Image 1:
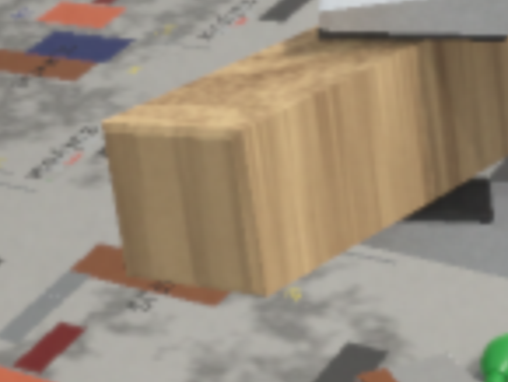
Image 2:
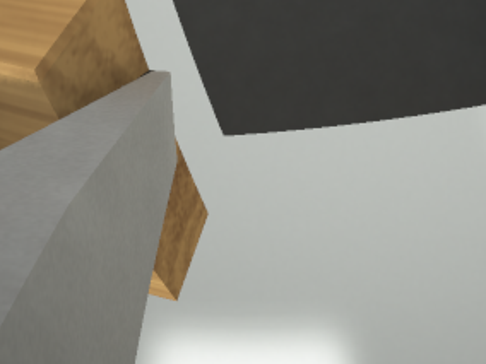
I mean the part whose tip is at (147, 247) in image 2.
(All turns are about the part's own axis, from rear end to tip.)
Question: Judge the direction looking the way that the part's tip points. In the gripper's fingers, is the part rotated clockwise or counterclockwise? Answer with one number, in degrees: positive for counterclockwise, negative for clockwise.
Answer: -8
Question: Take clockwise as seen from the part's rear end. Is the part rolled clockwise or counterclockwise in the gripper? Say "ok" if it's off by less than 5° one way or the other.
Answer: clockwise
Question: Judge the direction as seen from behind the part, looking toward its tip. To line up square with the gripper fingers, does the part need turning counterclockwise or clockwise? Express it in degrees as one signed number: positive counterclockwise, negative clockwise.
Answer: 8
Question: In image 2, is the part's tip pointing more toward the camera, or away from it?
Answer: away
